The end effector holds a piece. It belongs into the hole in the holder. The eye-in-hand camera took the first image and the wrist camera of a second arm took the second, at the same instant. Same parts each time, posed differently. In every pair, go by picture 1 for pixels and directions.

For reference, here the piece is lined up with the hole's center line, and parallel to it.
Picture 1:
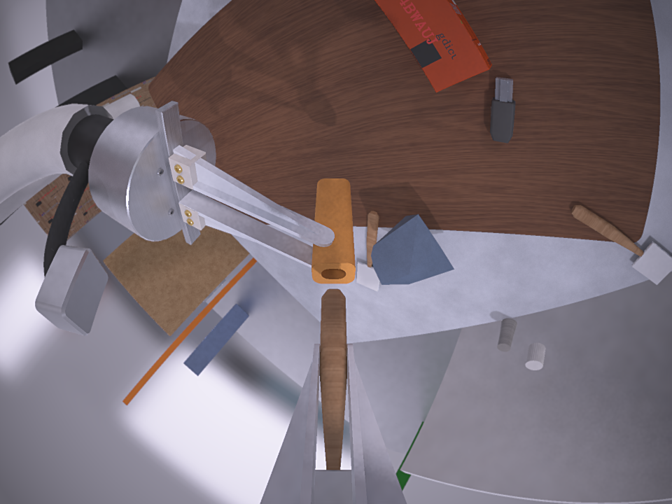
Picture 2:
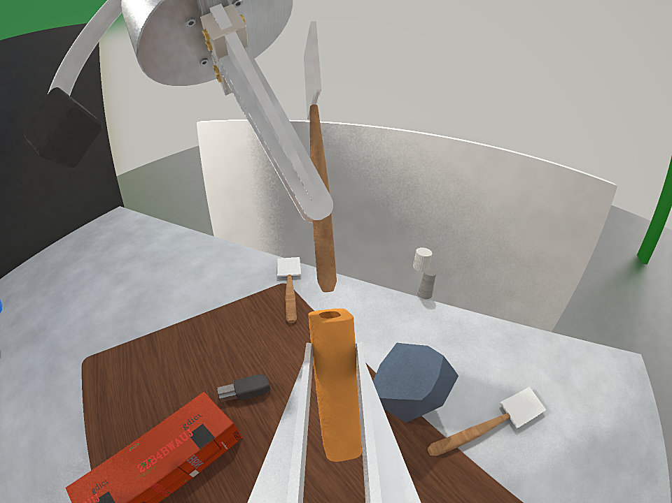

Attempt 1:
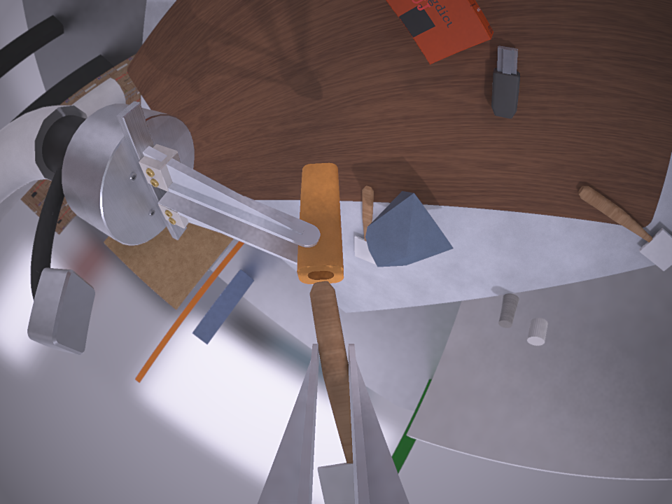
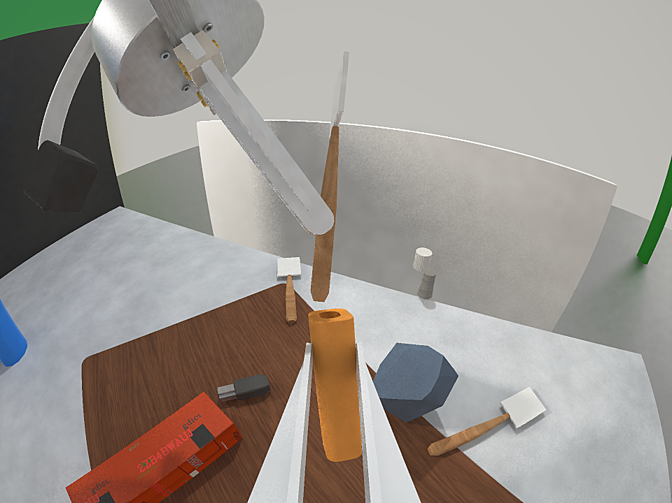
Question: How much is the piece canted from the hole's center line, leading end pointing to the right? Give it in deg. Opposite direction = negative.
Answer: -8

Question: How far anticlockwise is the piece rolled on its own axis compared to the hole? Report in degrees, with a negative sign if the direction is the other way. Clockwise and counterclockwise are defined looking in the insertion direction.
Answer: -2

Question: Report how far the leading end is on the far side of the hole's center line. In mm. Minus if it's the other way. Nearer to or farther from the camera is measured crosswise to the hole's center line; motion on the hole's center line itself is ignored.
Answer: -4

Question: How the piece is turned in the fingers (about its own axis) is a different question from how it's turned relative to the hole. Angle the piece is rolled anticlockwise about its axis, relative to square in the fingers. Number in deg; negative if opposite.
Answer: -1

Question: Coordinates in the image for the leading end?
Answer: (320, 283)

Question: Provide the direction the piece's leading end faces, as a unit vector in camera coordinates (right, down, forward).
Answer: [-0.17, -0.91, 0.37]

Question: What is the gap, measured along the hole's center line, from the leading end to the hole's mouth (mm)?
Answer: 6 mm

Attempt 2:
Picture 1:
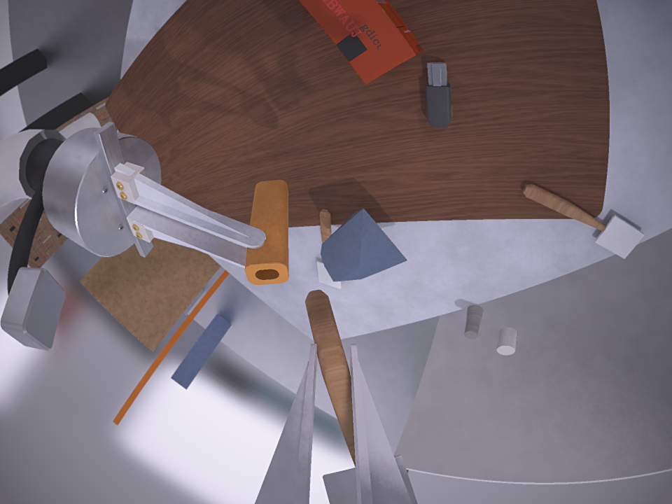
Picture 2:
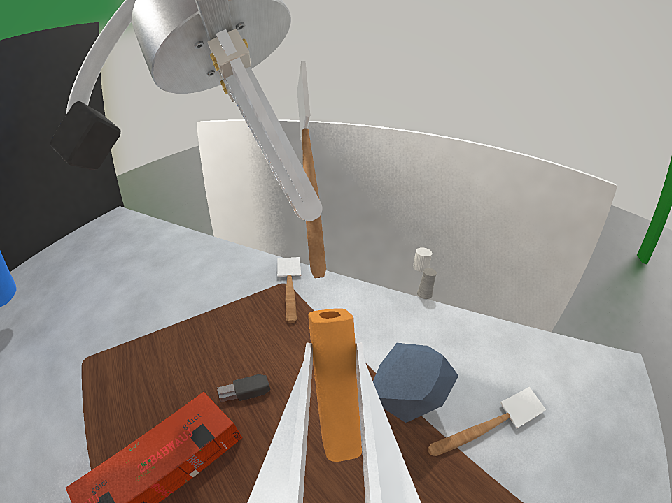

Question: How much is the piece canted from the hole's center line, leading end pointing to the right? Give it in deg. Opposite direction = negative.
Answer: -7

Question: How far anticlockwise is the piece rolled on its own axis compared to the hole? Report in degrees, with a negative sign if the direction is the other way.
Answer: 0

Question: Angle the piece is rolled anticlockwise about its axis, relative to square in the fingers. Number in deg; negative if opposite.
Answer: 0

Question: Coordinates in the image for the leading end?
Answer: (315, 292)

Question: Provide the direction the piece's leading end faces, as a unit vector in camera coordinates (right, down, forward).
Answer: [-0.24, -0.73, 0.64]

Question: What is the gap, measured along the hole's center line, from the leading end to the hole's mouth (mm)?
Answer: 13 mm
